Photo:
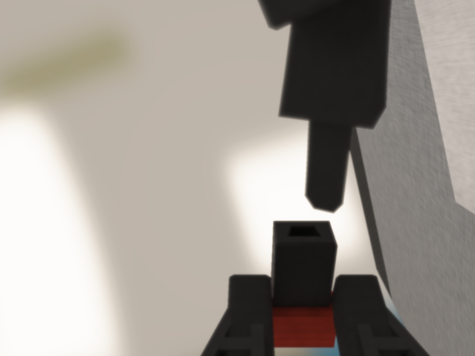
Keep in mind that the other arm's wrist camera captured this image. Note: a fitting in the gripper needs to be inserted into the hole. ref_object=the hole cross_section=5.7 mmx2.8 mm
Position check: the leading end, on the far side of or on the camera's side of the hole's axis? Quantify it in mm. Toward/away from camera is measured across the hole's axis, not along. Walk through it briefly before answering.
Leading end at [324, 209], hole at [304, 230]
Gap along the axis ≈ 11.4 mm
Pushed straight in, it lands at [317, 274]
Its miss has a component of 41.6 px towards the camera
Scale that way ≈ 3.86 px/mm
Offset = 41.6 / 3.86 = 10.8 mm
So: 10.8 mm to the camera's side

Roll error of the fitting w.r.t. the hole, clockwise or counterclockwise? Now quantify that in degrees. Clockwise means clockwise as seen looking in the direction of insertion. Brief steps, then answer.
Across its leading end, its midline runs from [315, 206] to [334, 211]
Matched to the hole, that would run from [314, 209] to [335, 208]
So it's rolled about 26° clockwise
So: 26 deg clockwise

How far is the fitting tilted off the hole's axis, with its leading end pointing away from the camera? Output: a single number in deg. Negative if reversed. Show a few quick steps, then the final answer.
If it were straight, the fitting would be seen about 59° from end-on
It's seen about 59° from end-on
Its rear end leans 59 - 59 = 0°
So: 0
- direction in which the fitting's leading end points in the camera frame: [0.02, 0.88, 0.48]
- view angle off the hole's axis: 55 deg
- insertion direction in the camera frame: [0.00, 0.87, 0.48]
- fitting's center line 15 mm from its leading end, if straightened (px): [337, 98]
